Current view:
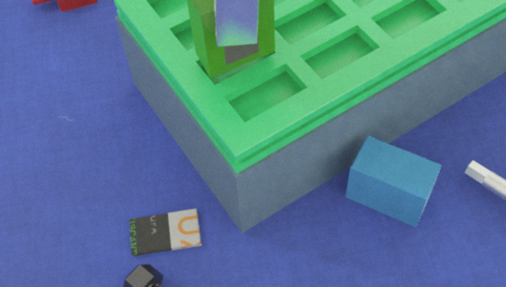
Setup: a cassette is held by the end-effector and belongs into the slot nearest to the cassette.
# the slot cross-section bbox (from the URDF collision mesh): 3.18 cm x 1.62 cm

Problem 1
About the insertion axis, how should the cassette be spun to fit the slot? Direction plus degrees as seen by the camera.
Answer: CCW 7°
